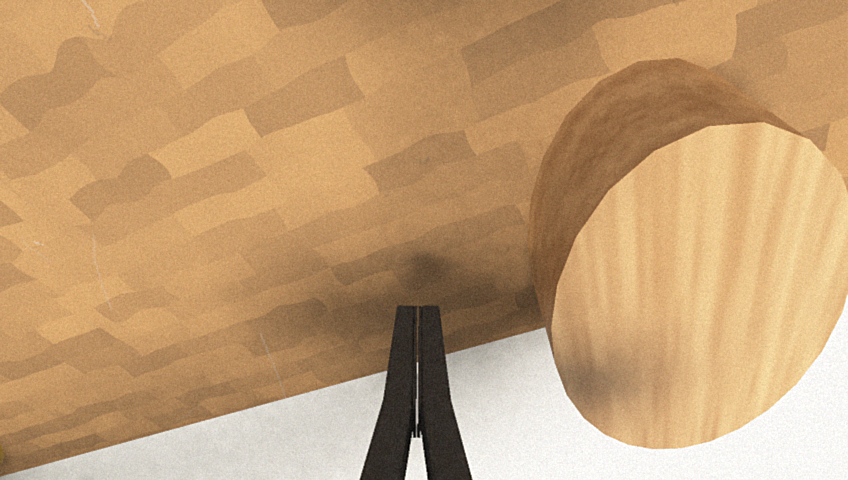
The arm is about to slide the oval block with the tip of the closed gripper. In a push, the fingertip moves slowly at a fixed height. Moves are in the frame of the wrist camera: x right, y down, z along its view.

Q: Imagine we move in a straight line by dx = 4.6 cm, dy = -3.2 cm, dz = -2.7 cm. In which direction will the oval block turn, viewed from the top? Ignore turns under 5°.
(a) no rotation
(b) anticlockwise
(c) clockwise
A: c

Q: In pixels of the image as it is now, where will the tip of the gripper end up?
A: (615, 205)

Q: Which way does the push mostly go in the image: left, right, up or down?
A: right

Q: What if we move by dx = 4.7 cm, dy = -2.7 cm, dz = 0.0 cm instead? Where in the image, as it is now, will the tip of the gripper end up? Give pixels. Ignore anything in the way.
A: (580, 230)

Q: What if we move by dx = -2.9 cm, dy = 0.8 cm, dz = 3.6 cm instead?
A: (341, 327)

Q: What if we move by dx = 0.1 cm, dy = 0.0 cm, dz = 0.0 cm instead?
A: (419, 324)

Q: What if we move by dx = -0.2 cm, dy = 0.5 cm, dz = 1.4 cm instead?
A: (413, 332)
